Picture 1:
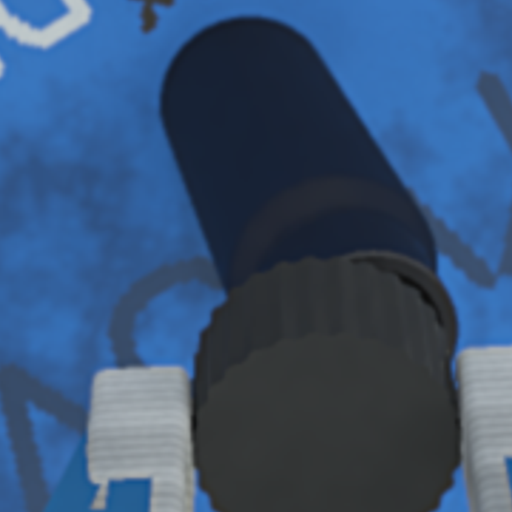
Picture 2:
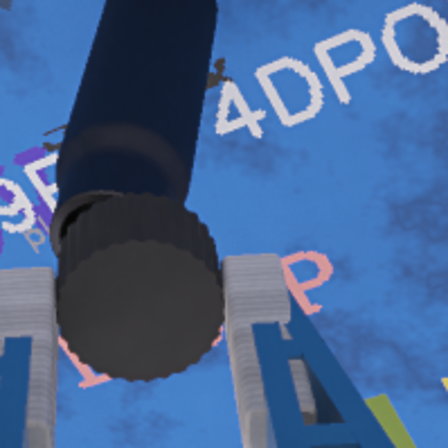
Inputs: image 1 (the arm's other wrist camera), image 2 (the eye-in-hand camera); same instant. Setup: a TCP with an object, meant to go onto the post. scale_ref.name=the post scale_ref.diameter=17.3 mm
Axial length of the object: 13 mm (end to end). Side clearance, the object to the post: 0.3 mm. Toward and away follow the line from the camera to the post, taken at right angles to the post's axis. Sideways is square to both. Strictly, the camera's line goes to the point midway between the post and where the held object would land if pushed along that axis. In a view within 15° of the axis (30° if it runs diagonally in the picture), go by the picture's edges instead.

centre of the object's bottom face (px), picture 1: (321, 369)
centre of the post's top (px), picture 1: (366, 341)
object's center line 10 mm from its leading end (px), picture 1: (325, 431)
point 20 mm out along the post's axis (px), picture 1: (416, 440)
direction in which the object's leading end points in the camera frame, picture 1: [0.00, -0.52, 0.86]
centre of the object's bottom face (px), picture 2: (137, 263)
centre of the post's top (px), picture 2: (107, 241)
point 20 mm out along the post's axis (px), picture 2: (85, 332)
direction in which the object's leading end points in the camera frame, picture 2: [0.00, -0.52, 0.86]
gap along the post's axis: 0.0047 m
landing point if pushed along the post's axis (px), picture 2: (141, 243)
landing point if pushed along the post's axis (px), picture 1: (312, 347)

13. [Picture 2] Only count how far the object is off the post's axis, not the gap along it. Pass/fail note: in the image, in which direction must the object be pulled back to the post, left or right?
Left

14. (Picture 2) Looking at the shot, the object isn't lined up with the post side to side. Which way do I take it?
Left

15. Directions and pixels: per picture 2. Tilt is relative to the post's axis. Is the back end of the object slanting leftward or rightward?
It slants rightward.

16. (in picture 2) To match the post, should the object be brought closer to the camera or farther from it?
Farther

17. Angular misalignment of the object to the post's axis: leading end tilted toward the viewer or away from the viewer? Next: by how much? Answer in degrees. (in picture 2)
away, 8°

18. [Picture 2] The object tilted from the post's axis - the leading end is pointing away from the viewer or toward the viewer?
away
